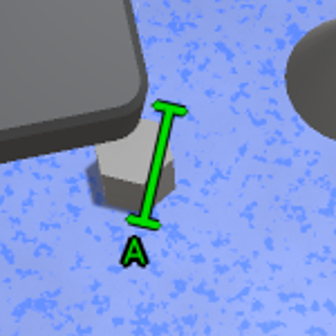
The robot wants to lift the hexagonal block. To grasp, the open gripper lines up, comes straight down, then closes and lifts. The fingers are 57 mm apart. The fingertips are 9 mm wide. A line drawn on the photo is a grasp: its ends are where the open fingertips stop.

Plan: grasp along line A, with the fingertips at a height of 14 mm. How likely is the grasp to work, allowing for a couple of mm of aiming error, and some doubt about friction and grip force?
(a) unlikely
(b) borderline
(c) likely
c
